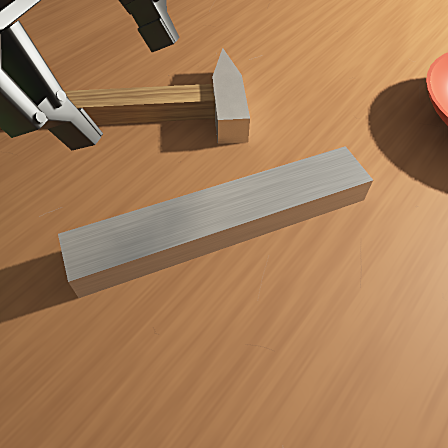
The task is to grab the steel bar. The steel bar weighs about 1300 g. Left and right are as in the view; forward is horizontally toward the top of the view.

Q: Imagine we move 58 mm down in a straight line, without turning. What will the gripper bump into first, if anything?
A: Nothing
